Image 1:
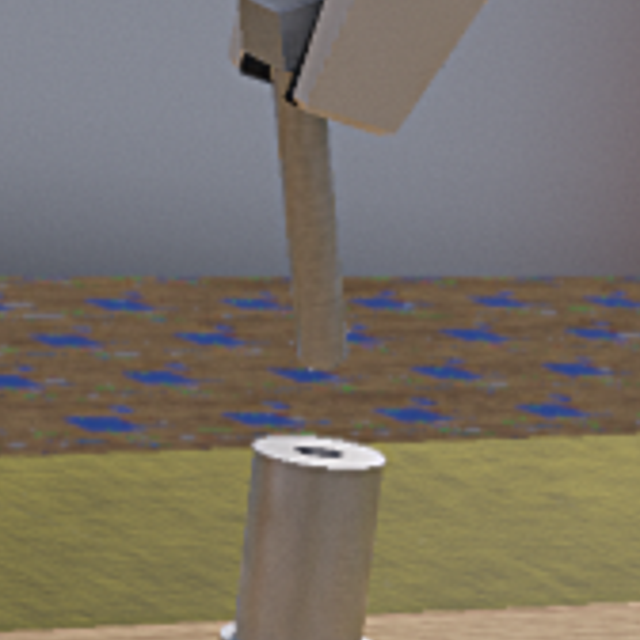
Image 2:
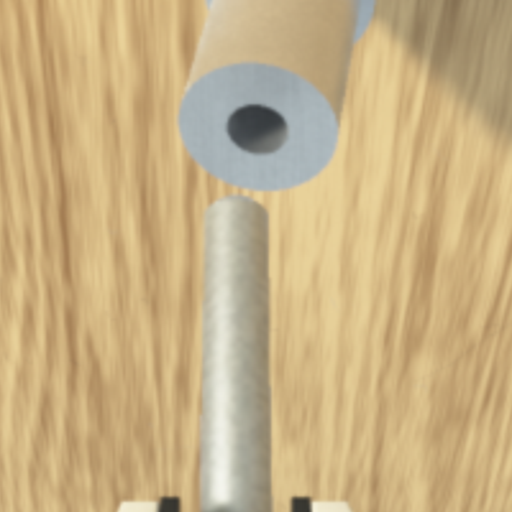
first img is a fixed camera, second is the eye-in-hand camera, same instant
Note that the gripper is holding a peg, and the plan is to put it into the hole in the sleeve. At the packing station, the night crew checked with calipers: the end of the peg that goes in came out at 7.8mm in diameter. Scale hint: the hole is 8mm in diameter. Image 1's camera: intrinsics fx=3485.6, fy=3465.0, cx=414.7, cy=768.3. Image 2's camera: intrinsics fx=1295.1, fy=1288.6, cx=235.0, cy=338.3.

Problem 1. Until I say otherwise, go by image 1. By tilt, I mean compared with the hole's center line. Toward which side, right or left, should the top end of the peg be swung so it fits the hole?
right
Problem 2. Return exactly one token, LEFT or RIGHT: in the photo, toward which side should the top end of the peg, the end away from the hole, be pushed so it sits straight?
RIGHT
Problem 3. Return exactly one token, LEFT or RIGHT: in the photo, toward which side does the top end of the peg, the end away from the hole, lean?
LEFT
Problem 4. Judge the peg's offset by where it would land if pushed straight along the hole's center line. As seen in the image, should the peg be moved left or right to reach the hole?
Right
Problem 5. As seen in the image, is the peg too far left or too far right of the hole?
Too far left
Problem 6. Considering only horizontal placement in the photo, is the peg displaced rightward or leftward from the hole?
It's displaced leftward.
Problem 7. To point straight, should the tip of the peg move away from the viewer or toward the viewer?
toward
